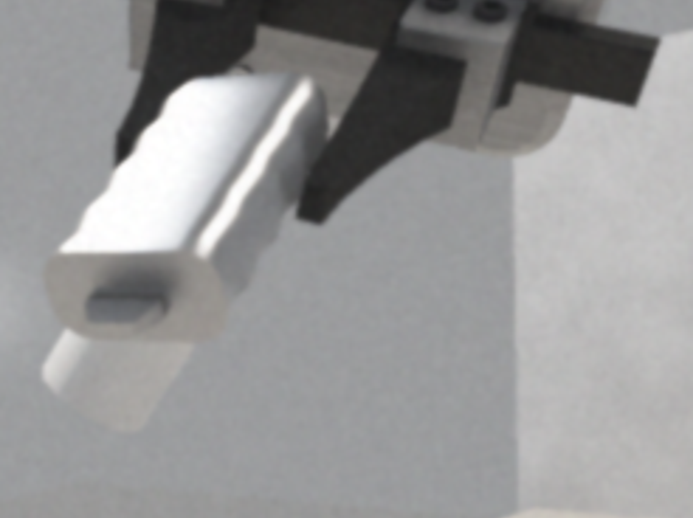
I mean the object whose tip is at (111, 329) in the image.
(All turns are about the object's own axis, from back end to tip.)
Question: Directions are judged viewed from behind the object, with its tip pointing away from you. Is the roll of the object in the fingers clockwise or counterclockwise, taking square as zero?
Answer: clockwise
